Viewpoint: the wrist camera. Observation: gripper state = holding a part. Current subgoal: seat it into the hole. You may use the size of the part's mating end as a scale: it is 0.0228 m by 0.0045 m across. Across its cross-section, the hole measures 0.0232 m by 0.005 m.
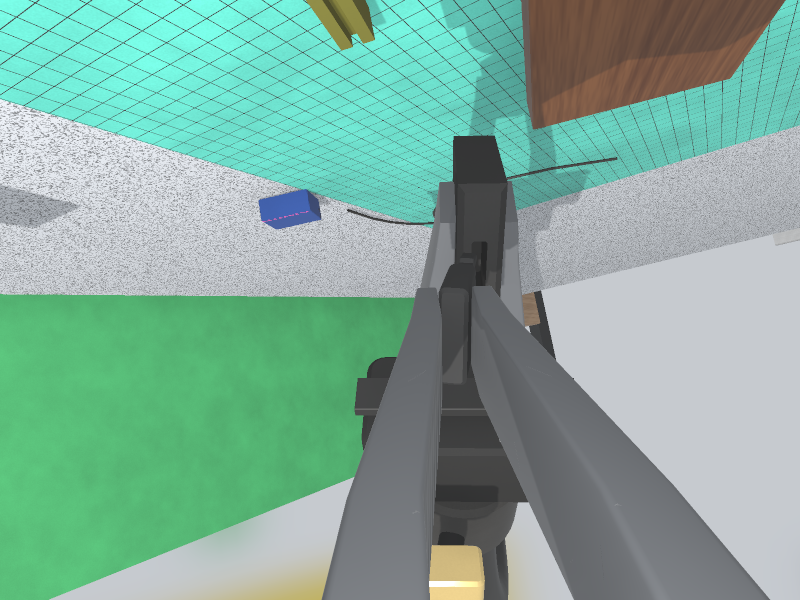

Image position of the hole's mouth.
(478, 273)

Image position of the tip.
(468, 284)

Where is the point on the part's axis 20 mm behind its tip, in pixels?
(461, 307)

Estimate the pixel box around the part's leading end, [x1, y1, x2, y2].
[461, 252, 477, 314]

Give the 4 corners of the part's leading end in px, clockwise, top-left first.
(462, 252), (477, 253), (475, 314), (461, 313)

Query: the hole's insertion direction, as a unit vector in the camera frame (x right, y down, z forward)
[0.03, -0.55, 0.83]

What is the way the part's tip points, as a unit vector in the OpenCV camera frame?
[0.20, -0.35, 0.91]

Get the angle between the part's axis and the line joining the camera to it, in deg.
20

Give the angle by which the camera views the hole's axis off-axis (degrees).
32

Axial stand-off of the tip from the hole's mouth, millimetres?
6.7 mm

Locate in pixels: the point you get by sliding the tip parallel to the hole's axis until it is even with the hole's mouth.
(467, 273)

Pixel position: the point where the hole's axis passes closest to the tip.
(479, 284)

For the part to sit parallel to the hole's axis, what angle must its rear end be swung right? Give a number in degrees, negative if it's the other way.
+7

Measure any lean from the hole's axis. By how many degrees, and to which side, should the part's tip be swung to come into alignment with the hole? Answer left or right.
7 degrees, left

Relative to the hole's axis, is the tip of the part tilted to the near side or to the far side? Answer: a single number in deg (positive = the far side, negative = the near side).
+14

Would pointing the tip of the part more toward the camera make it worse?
No
